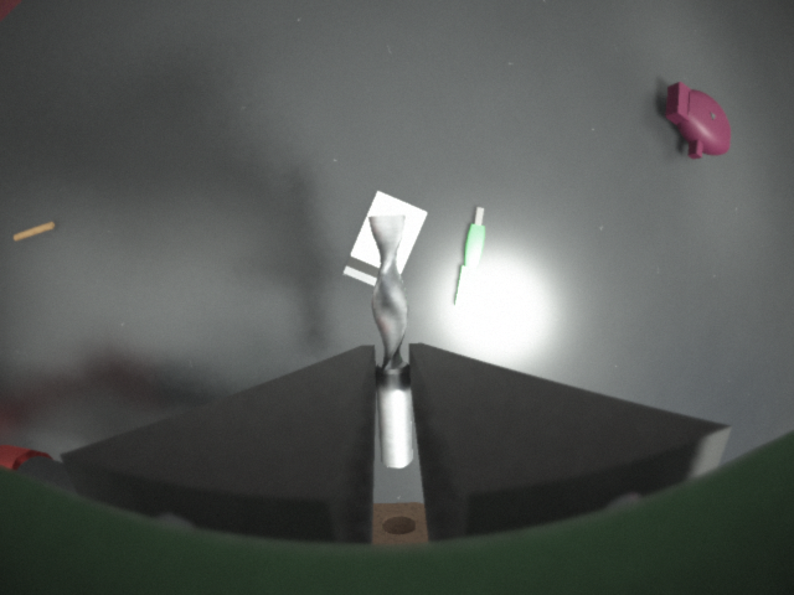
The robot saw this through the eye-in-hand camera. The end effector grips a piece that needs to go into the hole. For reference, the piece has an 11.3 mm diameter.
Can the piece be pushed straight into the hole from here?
No. Swing the piece's rear end 10° farther from the camera, pivoting on its leading end. Then push it straight in.
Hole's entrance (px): (399, 523)
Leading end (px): (396, 460)
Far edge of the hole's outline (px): (398, 514)
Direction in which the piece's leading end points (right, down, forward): [0.04, 0.98, 0.18]
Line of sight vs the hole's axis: 54°
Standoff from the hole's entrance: 28 mm
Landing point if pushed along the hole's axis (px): (399, 523)
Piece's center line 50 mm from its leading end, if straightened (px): (391, 322)
